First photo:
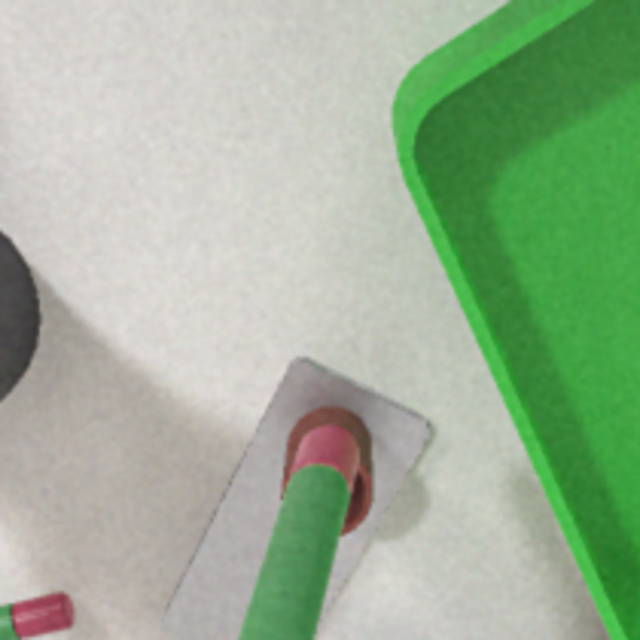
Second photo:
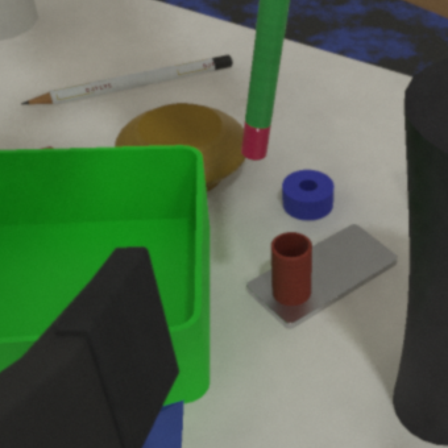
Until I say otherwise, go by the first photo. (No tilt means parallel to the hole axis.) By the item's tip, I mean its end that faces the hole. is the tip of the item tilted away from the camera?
no
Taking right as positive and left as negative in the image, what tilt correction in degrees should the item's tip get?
-6°
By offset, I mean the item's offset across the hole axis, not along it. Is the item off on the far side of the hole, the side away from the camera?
No
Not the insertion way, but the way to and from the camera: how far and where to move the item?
30.9 mm farther from the camera
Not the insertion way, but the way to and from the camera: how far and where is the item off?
30.9 mm too close to the camera
